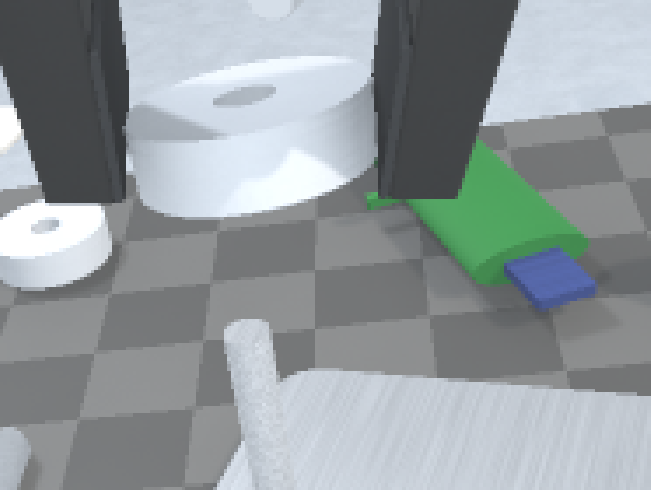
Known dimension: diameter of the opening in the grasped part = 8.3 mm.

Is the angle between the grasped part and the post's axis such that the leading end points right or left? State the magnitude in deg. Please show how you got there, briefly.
Leading end at (258, 170)
10 mm back along its center line: (244, 94)
If it were straight, that would be at (246, 97)
The difference has a component of 1.7 px left
At about 7.84 px/mm, that's 1.7 / 7.84 = 0.2 mm
Its upper end leans asin(0.2 / 10) = 1° that way, so its leading end points right
Final answer: 1 degree right
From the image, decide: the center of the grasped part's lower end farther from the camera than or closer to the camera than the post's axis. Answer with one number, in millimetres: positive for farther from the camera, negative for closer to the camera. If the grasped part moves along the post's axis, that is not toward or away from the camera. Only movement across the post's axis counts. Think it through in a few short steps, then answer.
Leading end at (258, 170), post at (246, 331)
Gap along the axis ≈ 22.4 mm
Pushed straight on, it lands at (281, 314)
Its miss has a component of 10.5 px farther from the camera
Scale that way ≈ 3.69 px/mm
Offset = 10.5 / 3.69 = 2.8 mm
Final answer: 2.8
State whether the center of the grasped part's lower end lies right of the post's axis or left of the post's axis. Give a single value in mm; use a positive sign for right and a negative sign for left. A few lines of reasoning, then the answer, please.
Leading end at (258, 170), post at (246, 331)
Gap along the axis ≈ 22.4 mm
Pushed straight on, it lands at (281, 314)
Its miss has a component of 36.9 px right
Scale that way ≈ 6.91 px/mm
Offset = 36.9 / 6.91 = 5.3 mm
Final answer: 5.3
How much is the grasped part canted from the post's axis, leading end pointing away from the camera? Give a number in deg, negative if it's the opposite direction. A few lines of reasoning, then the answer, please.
If it were straight, the grasped part would be seen about 65° from end-on
It's seen about 72° from end-on
Its upper end leans 72 - 65 = 7° farther from the camera, so its leading end points closer to the camera
Final answer: -7
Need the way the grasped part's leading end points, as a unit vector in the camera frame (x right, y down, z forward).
[0.20, 0.80, 0.57]
